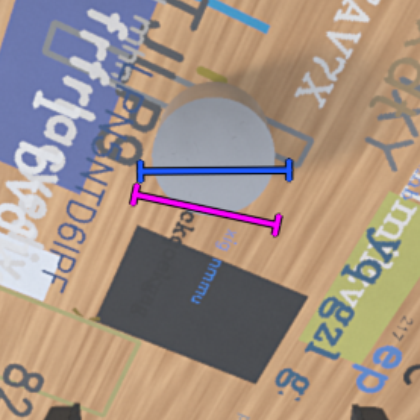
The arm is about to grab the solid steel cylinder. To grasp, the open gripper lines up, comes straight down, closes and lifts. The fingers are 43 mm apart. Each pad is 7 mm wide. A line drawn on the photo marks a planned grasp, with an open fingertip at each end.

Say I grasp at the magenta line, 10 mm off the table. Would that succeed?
No
